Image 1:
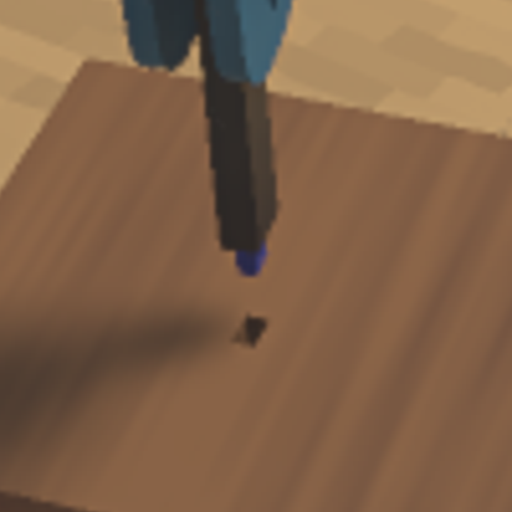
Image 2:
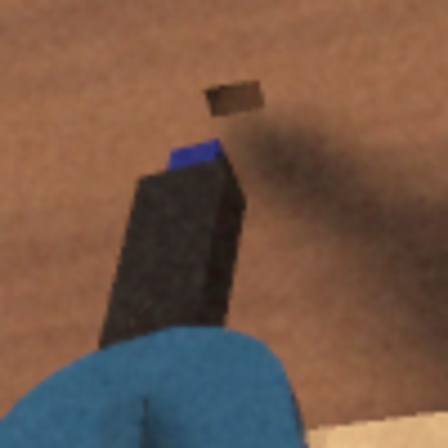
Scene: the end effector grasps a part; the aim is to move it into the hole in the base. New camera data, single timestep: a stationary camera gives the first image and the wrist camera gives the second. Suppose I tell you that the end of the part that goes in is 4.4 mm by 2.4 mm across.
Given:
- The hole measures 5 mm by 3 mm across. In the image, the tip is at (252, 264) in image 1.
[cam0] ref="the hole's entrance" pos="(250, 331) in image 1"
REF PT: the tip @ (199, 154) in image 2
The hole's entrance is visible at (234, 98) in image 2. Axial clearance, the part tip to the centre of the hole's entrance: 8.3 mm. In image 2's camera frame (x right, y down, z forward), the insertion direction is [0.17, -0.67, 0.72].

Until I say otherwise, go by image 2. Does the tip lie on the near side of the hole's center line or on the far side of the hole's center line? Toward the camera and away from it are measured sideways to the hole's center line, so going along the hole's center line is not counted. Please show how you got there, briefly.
Image 2: tip at (199, 154), hole at (234, 98)
Image 1: tip at (252, 264), hole at (250, 331)
Let g be the gap along the axis, d the offset away from image 2's camera, and s the offset to the right in image 2
s ≈ -2.0 mm
In image 2 it looks 5.2 mm out along the axis: 0.52 g + 0.85 d + 0.01 s = 5.2
In image 1 it looks 7.6 mm out along the axis: 0.75 g + 0.49 d - 0.44 s = 7.6
Solving: g = 8.2 mm, d = 1.1 mm
Final answer: far side
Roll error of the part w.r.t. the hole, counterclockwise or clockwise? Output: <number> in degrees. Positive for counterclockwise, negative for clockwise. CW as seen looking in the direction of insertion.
4
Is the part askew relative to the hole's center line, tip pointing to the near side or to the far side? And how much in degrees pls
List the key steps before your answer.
Tip at (199, 154)
20 mm back along its center line: (169, 300)
If it were straight, that would be at (169, 292)
The difference has a component of 7.5 px to the far side
At about 10.13 px/mm, that's 7.5 / 10.13 = 0.7 mm
Its back end leans asin(0.7 / 20) = 2° that way, so its tip points to the near side
Final answer: 2° to the near side
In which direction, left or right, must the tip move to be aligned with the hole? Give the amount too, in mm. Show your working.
Tip at (199, 154), hole at (234, 98)
Gap along the axis ≈ 8.3 mm
Pushed straight in, it lands at (210, 104)
Its miss has a component of 22.6 px left
Scale that way ≈ 11.25 px/mm
Offset = 22.6 / 11.25 = 2.0 mm
Final answer: 2.0 mm right
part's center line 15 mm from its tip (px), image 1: (242, 161)
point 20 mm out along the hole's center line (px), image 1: (242, 198)
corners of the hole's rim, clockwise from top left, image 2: (203, 89), (257, 78), (266, 107), (212, 118)
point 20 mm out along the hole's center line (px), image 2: (208, 227)
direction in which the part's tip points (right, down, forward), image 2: [0.17, -0.69, 0.70]
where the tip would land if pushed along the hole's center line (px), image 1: (256, 318)
